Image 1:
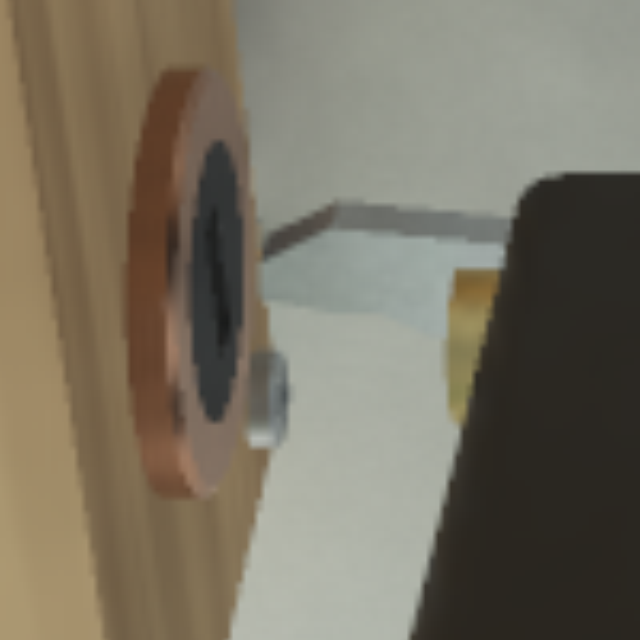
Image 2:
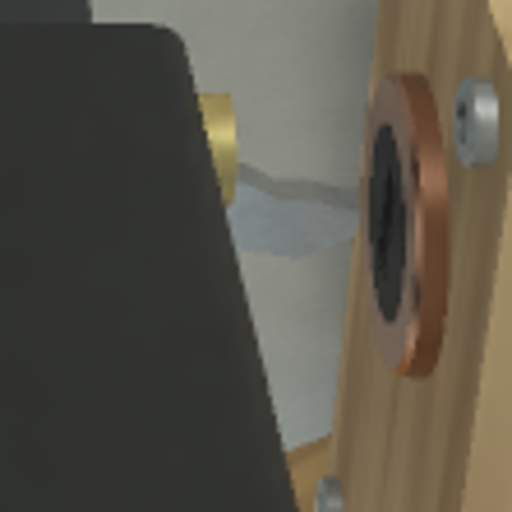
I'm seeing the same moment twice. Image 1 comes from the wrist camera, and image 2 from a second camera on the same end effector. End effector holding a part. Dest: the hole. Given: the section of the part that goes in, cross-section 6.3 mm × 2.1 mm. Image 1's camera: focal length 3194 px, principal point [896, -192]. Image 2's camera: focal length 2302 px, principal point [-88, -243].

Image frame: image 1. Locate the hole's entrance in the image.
[217, 280]
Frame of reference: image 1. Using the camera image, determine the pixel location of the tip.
[262, 266]
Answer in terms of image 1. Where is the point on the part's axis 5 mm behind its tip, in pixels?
[376, 277]
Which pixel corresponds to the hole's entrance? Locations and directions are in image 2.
[387, 222]
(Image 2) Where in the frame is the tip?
[355, 213]
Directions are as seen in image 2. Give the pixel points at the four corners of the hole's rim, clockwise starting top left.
[388, 163], [395, 191], [385, 281], [378, 252]
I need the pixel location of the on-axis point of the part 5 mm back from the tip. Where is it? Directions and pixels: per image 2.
[277, 204]
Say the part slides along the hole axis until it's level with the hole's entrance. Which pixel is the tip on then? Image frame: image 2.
[384, 214]
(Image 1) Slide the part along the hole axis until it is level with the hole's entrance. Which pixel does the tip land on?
[220, 267]
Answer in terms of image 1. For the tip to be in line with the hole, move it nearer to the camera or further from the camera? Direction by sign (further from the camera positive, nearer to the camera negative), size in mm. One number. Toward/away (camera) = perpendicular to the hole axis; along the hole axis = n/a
-0.7
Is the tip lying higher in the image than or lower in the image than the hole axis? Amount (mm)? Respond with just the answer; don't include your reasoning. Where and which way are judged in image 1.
0.6 mm higher
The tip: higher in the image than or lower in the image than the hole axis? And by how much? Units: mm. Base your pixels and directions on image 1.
0.6 mm higher
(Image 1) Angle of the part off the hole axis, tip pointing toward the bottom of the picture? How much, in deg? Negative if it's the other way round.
-6.4
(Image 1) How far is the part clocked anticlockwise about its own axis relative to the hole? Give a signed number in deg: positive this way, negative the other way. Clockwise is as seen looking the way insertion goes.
-0.1
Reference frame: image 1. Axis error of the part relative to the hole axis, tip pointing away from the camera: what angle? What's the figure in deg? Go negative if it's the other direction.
-4.4
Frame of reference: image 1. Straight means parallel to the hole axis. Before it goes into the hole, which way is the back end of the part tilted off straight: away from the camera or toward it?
The back end is tilted 4.4° away from the camera.
